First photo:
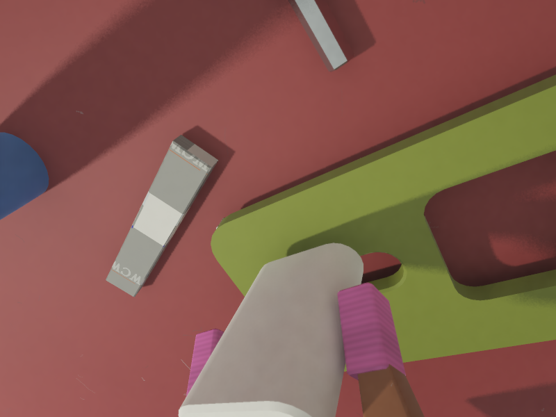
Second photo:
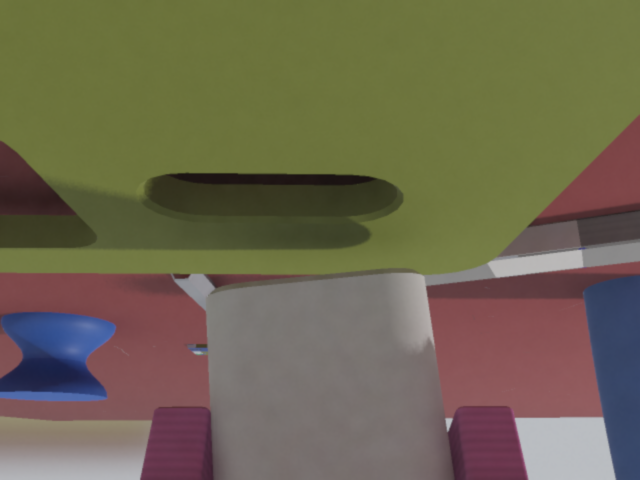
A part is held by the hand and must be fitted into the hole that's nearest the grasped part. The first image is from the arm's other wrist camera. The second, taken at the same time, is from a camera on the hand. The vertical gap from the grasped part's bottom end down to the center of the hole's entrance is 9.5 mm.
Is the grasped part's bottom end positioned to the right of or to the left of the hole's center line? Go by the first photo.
Left
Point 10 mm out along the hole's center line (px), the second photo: (269, 257)
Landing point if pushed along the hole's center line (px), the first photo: (312, 254)
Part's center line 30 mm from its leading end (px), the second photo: (330, 450)

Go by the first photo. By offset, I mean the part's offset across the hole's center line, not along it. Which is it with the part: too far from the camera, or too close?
Too close to the camera, 11 mm.

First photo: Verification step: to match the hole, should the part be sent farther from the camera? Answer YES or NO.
YES
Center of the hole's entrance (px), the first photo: (349, 280)
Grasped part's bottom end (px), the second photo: (314, 283)
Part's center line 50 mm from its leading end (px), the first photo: (258, 397)
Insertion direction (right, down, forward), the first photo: [0.21, -0.51, 0.83]
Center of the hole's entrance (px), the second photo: (271, 200)

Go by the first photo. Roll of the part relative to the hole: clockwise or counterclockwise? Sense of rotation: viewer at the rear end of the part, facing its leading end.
Counterclockwise

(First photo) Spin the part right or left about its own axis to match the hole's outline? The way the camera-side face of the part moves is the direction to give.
Right
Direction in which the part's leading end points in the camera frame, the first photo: [0.33, -0.48, 0.81]
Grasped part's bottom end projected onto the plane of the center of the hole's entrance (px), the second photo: (314, 236)
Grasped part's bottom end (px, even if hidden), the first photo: (309, 270)
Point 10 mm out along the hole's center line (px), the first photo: (348, 299)

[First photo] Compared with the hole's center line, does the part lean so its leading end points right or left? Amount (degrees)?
Right, 6.9°
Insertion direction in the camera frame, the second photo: [0.00, -0.94, 0.34]
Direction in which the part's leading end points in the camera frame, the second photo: [-0.10, -0.96, 0.27]

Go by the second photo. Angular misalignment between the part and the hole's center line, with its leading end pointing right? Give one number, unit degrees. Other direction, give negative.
-5.7
